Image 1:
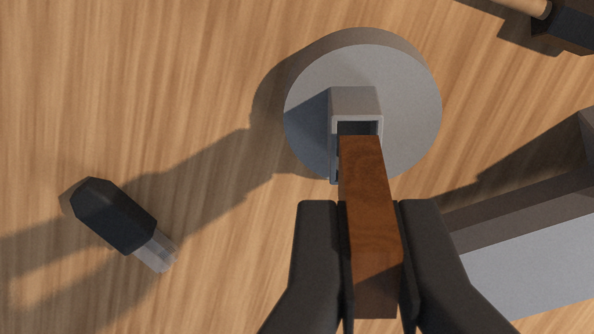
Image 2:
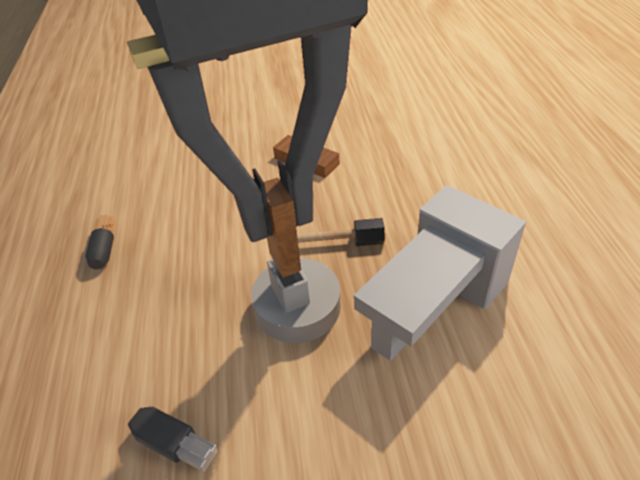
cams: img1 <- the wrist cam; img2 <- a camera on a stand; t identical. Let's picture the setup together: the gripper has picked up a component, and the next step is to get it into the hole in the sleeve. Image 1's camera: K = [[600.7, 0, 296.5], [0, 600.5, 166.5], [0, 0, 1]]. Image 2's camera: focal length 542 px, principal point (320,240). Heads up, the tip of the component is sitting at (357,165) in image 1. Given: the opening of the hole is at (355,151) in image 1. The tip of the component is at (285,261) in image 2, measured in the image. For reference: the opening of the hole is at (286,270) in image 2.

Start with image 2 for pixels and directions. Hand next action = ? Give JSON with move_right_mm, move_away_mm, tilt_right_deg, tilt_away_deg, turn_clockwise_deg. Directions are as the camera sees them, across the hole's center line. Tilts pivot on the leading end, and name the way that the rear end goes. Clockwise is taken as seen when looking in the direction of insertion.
{"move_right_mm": 0.1, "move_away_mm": 0.0, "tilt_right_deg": 0, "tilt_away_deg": 0, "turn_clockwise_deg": 0}
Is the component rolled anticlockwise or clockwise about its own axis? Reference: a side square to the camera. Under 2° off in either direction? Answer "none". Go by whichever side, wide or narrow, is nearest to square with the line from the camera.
anticlockwise
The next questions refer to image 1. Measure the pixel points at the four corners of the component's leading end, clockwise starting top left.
(339,135), (378,134), (374,193), (337,193)
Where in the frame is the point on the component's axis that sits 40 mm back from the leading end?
(370,258)
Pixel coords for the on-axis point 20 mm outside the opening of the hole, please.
(361,190)
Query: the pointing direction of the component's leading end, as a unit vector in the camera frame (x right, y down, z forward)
[0.01, -0.54, 0.84]
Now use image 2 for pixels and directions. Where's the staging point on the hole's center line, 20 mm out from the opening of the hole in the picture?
(282,245)
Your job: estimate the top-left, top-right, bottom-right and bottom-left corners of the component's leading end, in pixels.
(269,253), (287,246), (301,270), (282,277)
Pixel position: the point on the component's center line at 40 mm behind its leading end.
(276,206)
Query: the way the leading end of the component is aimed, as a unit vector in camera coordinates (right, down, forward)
[0.06, 0.70, 0.71]
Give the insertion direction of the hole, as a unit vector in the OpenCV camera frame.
[0.06, 0.70, 0.71]
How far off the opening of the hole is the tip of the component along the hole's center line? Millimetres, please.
7.4 mm
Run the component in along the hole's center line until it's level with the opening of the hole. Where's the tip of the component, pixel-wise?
(286,270)
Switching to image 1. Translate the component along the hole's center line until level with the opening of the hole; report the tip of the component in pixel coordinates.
(355,151)
